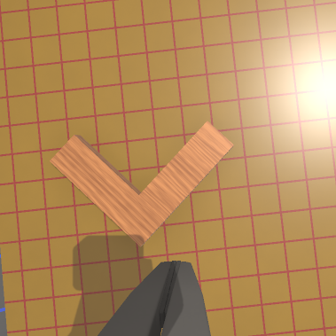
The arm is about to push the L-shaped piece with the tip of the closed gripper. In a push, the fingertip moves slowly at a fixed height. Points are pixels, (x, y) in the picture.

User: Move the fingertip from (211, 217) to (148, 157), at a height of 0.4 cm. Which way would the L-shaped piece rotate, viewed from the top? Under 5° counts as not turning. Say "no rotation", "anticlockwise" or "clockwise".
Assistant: anticlockwise
